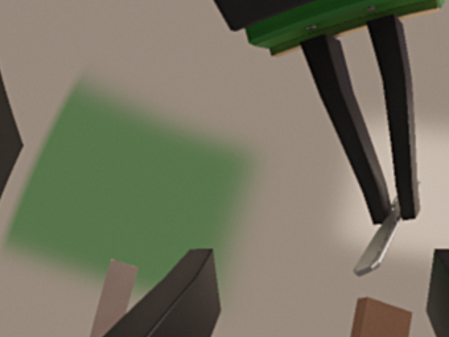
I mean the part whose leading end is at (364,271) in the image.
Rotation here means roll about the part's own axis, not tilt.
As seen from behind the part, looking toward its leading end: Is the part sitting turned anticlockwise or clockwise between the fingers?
Clockwise
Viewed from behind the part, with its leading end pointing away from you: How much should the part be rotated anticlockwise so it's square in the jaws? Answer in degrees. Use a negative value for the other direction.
+17
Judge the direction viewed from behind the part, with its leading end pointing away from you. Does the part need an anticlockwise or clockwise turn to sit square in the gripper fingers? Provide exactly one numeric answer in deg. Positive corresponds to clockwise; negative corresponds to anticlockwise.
-17
